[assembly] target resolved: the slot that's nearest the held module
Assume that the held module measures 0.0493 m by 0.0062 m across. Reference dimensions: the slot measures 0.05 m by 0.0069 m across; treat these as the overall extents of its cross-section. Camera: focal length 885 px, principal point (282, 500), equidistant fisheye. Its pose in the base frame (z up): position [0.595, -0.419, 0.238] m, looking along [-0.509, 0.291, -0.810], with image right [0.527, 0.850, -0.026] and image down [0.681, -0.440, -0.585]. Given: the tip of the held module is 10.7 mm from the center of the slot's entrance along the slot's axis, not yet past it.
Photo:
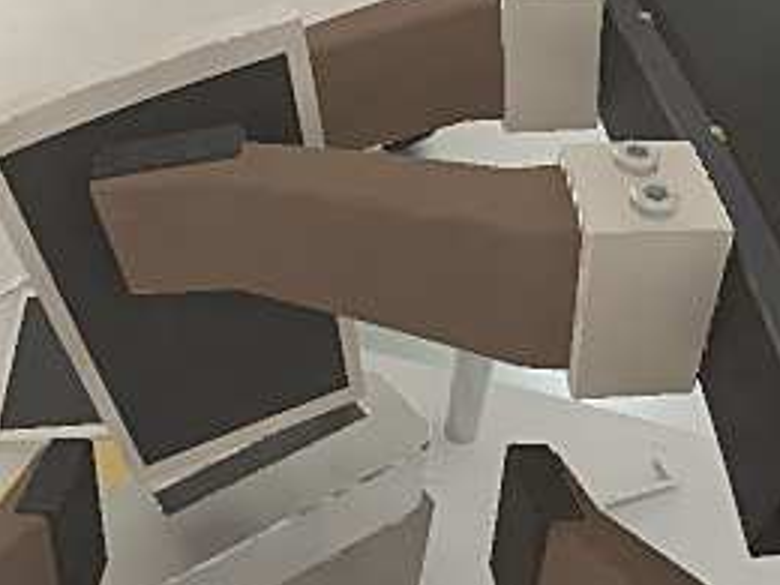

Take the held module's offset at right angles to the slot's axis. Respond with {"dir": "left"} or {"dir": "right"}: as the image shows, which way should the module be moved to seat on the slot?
{"dir": "right"}

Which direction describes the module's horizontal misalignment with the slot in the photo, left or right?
Left

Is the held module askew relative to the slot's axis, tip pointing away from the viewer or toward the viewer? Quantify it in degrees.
1° away

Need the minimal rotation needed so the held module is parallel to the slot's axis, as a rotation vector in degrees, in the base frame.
[-8, 3, 0]

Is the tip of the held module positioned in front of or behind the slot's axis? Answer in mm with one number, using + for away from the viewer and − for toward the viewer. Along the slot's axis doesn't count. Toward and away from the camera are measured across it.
-3.0

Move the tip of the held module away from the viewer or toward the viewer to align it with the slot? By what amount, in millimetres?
3.0 mm away

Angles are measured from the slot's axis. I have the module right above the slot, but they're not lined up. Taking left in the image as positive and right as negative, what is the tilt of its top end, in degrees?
9°

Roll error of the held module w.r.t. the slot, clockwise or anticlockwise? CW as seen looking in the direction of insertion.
clockwise

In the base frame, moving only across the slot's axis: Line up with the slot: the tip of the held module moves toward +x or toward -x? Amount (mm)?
1.4 mm -x

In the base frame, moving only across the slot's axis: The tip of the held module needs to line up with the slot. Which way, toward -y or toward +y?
+y

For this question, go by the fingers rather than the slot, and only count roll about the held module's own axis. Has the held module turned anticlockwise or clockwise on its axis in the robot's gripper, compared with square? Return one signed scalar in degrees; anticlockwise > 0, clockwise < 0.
+22

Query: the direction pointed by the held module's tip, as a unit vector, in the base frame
[0.05, 0.14, -0.99]
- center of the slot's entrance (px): (263, 451)
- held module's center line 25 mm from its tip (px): (220, 346)
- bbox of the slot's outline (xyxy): [151, 394, 368, 514]
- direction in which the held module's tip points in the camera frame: [0.17, 0.55, 0.82]
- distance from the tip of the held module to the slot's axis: 4.1 mm
